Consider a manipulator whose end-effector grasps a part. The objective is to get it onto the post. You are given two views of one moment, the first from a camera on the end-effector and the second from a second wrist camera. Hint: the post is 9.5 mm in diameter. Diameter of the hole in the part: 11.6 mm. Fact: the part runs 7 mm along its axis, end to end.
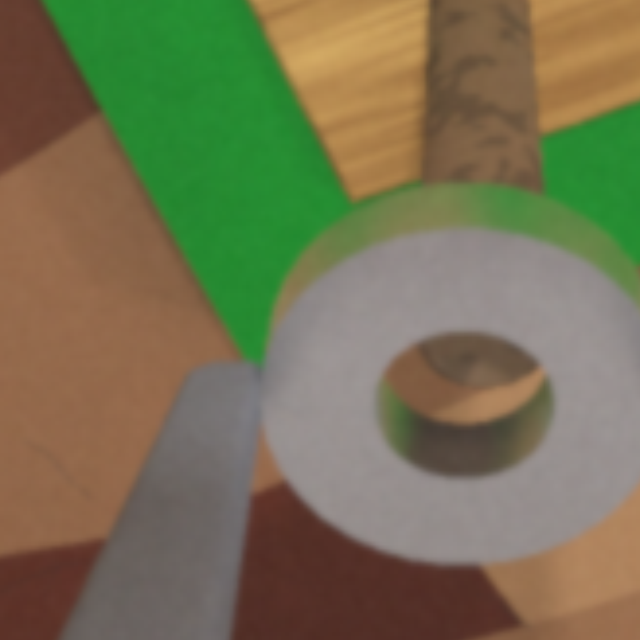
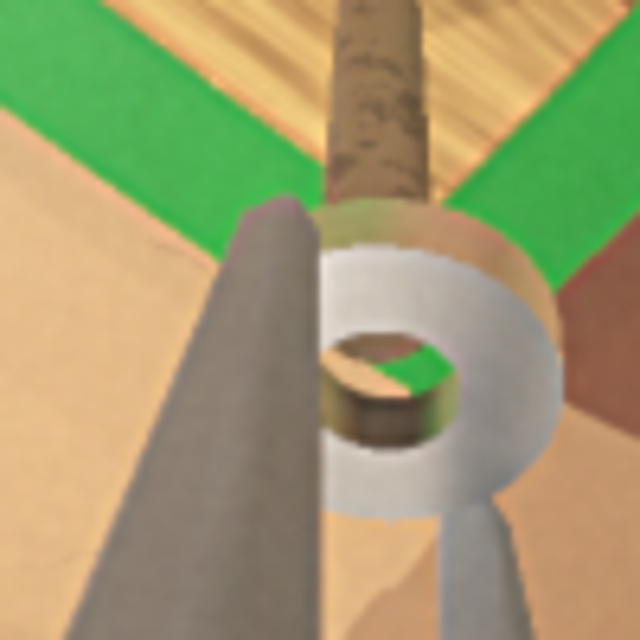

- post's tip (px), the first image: [485, 339]
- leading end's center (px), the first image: [464, 353]
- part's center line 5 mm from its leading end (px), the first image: [464, 393]
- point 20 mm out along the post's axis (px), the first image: [488, 535]
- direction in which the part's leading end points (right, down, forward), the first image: [0.00, -0.30, 0.95]
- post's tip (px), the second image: [376, 320]
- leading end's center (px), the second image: [389, 339]
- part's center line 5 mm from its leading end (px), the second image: [385, 379]
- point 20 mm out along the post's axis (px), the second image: [375, 490]
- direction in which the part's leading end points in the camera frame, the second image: [0.06, -0.39, 0.92]
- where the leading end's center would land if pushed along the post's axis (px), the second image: [389, 331]
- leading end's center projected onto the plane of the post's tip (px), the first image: [464, 344]

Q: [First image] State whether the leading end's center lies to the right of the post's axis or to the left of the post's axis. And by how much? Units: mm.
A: left, 1.4 mm

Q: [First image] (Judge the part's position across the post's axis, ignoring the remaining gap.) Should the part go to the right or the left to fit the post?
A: It should go to the right.

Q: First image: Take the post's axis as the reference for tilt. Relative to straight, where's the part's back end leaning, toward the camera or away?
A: It's leaning toward the camera.

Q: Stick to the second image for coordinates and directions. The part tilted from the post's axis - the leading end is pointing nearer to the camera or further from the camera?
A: nearer

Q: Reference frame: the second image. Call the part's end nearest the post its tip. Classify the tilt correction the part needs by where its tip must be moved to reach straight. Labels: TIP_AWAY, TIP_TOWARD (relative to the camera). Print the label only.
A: TIP_AWAY

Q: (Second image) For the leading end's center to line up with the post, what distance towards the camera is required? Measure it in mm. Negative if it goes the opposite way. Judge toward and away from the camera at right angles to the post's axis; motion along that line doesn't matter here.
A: +1.1
